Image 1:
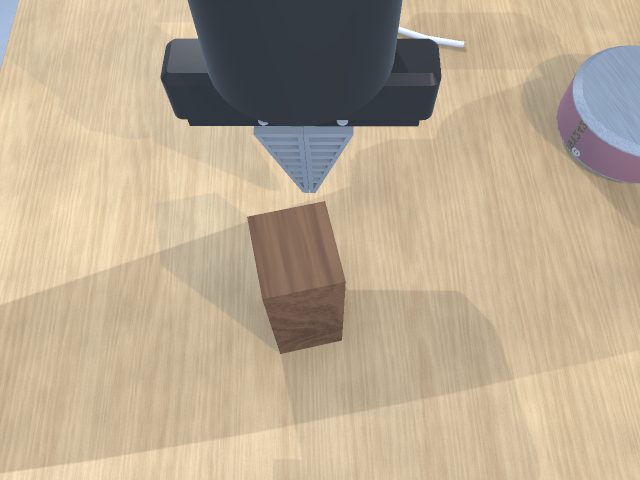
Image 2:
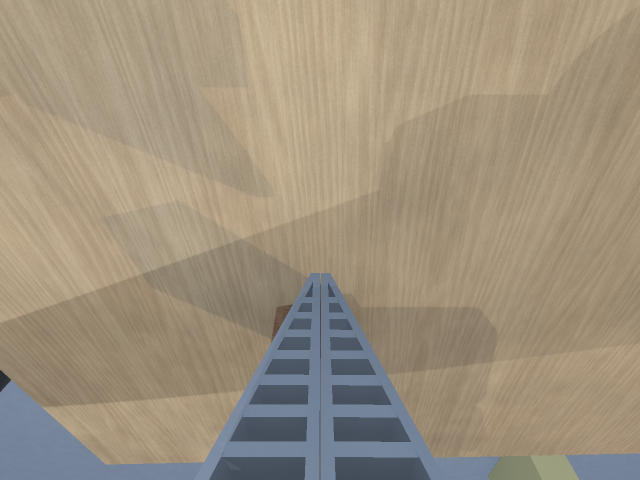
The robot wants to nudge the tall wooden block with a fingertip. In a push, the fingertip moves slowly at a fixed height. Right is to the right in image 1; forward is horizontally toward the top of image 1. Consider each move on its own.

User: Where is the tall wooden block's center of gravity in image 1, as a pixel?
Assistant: (300, 286)

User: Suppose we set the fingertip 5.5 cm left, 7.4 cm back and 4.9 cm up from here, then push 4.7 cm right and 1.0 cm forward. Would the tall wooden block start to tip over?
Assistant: Yes.

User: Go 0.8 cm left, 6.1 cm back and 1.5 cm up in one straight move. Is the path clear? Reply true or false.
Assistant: false
